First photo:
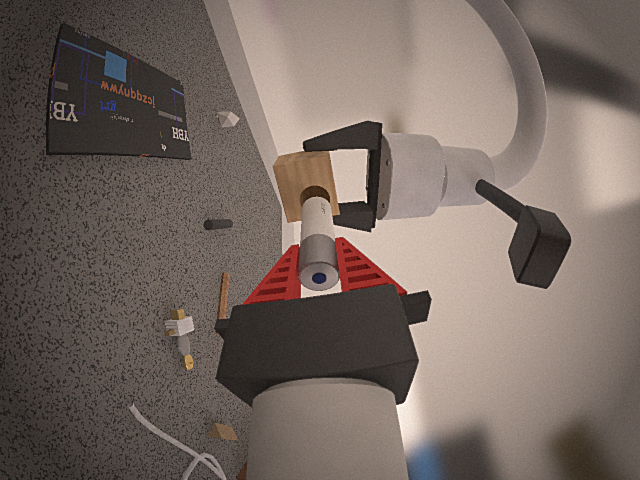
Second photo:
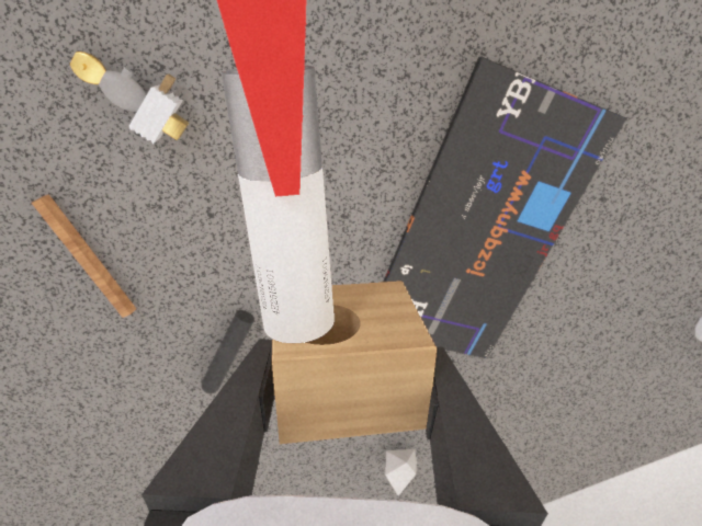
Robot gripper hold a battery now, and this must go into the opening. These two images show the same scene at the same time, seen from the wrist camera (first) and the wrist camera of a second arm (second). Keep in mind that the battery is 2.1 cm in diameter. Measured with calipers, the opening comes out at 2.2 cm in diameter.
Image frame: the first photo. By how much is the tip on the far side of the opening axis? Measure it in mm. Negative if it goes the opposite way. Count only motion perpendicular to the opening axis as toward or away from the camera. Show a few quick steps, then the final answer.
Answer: The first photo: tip at (316, 209), opening at (314, 199)
The second photo: tip at (299, 322), opening at (324, 323)
Let g be the gap along the axis, d the offset away from the first photo's camera, and s the offset to the right in the first photo
s ≈ 1.4 mm
In the first photo it looks 7.0 mm out along the axis: 0.4 g + 0.92 d - 0.01 s = 7.0
In the second photo it looks 0.4 mm out along the axis: 0.83 g + 0.08 d - 0.55 s = 0.4
Solving: g = 0.7 mm, d = 7.3 mm
Answer: 7.3
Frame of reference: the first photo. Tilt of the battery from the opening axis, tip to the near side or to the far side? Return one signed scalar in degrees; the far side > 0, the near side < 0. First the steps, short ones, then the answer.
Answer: Tip at (316, 209)
50 mm back along its center line: (318, 252)
If it were straight, that would be at (316, 248)
The difference has a component of 3.9 px to the far side
At about 1.47 px/mm, that's 3.9 / 1.47 = 2.7 mm
Its tail end leans asin(2.7 / 50) = 3° that way, so its tip points to the near side
Answer: -3
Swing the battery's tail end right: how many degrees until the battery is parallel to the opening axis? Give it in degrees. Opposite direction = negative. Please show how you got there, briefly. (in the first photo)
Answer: Tip at (316, 209)
50 mm back along its center line: (318, 252)
If it were straight, that would be at (316, 248)
The difference has a component of 2.4 px right
At about 1.79 px/mm, that's 2.4 / 1.79 = 1.3 mm
Its tail end leans asin(1.3 / 50) = 1° that way, so its tip points left
Answer: -1
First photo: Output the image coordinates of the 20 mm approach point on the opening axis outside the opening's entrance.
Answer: (314, 212)
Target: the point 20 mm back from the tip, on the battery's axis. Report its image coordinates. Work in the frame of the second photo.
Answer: (292, 263)
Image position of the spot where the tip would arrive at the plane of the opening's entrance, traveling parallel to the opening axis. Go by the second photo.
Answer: (299, 324)
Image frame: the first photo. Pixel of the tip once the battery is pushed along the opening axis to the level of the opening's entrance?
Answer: (316, 209)
